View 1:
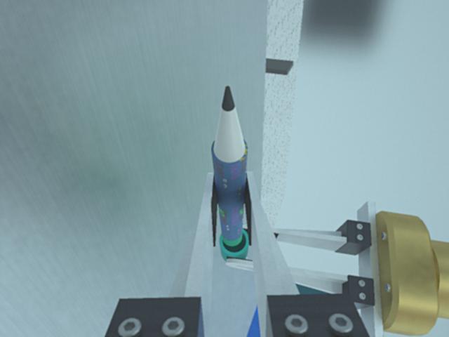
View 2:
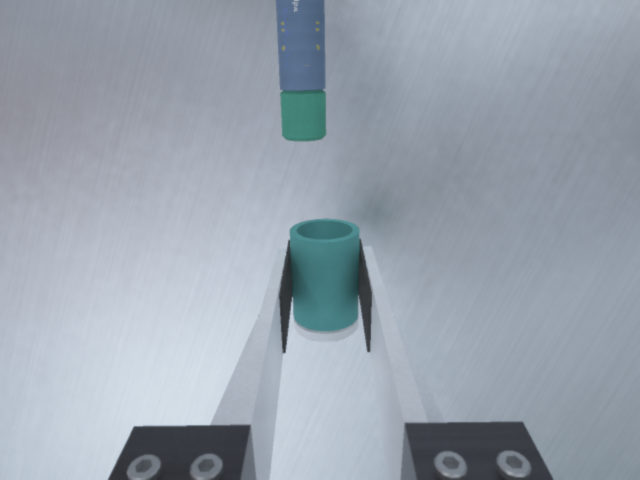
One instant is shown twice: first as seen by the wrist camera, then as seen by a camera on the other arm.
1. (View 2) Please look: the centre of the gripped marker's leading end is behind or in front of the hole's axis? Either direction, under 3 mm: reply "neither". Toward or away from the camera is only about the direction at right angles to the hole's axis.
neither

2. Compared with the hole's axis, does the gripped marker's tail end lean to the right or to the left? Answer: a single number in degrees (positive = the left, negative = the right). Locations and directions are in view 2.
0
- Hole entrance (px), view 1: (234, 240)
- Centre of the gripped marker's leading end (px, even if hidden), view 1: (232, 236)
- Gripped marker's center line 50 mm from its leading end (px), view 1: (231, 207)
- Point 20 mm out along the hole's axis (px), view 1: (234, 232)
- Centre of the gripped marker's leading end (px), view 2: (304, 138)
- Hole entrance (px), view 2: (324, 229)
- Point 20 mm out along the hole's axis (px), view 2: (323, 164)
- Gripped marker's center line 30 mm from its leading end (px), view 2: (300, 22)
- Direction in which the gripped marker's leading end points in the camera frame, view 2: [0.02, 0.93, 0.36]
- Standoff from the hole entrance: 27.4 mm
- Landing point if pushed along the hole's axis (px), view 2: (307, 229)
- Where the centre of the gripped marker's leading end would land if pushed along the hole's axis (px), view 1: (232, 247)
